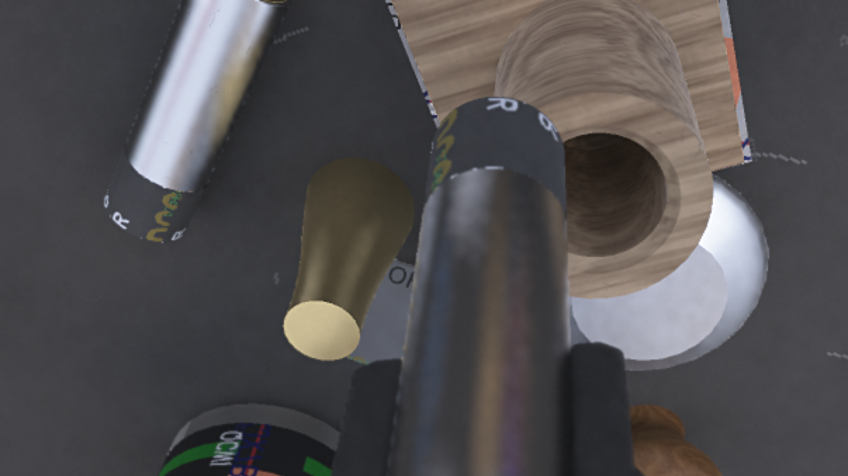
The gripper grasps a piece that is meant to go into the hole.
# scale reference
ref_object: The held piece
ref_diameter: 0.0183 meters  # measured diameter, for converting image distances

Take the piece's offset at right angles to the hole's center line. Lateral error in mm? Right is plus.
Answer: -14 mm
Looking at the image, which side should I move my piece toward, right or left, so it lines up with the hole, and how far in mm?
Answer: Right, 14 mm
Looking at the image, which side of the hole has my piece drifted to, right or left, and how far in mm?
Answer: Left, 14 mm
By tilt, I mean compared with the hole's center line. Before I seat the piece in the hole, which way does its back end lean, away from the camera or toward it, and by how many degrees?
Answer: Away from the camera, by 7 degrees.
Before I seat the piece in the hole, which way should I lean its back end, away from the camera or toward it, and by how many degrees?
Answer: Toward the camera, by 7 degrees.
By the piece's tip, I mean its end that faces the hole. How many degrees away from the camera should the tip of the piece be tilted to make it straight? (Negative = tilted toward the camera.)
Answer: 7°
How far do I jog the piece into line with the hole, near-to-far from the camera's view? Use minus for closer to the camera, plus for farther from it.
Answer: +11 mm
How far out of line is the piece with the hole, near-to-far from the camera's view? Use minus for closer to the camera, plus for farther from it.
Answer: -11 mm
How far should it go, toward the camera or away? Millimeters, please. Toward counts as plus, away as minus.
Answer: -11 mm
